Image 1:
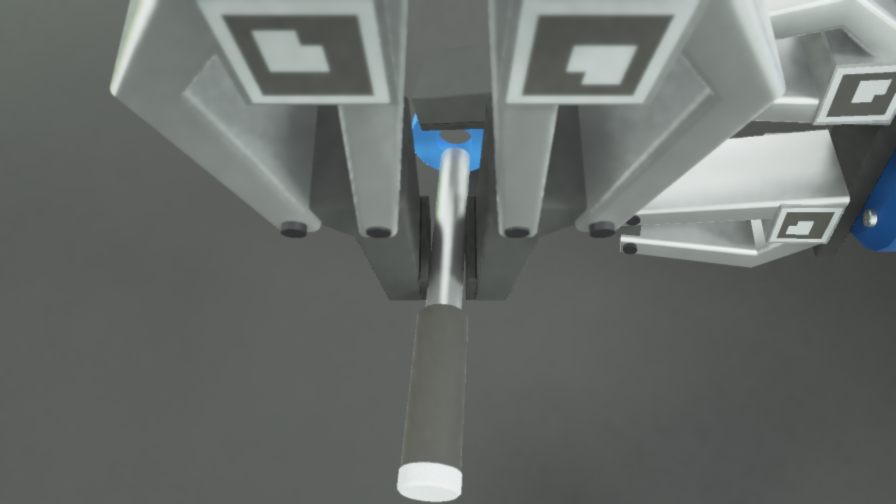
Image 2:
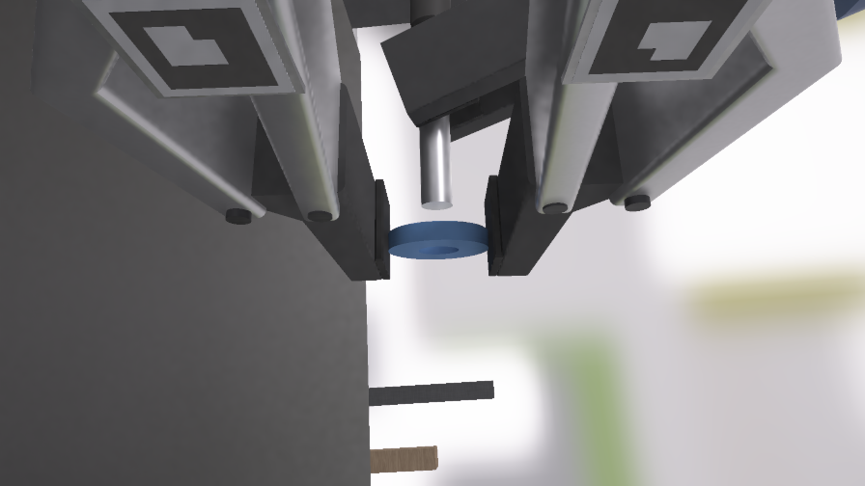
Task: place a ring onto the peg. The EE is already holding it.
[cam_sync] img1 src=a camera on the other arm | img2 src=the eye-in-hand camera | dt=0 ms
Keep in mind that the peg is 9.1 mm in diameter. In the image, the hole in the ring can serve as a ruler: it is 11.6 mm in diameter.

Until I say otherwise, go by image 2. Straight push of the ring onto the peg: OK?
Yes. It's lined up and straight, so guide it straight on.
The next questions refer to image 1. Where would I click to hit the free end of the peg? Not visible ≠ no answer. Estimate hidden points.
(455, 158)
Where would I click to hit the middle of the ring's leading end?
(454, 141)
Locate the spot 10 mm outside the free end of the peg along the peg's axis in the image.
(457, 136)
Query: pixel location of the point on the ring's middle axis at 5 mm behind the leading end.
(455, 131)
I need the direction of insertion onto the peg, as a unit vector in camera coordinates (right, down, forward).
[-0.06, 0.79, -0.60]
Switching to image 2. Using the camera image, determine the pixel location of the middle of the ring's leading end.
(438, 232)
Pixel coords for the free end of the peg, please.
(437, 205)
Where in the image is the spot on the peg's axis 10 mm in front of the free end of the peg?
(438, 239)
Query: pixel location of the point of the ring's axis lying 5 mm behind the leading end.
(438, 249)
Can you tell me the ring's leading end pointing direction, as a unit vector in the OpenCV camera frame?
[-0.03, -0.98, 0.21]
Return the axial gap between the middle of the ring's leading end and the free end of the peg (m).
0.0078
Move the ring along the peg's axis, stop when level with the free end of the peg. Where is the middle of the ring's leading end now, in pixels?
(437, 206)
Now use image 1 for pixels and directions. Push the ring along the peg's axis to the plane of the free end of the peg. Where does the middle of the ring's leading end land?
(453, 158)
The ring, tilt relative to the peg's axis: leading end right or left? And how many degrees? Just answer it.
0°
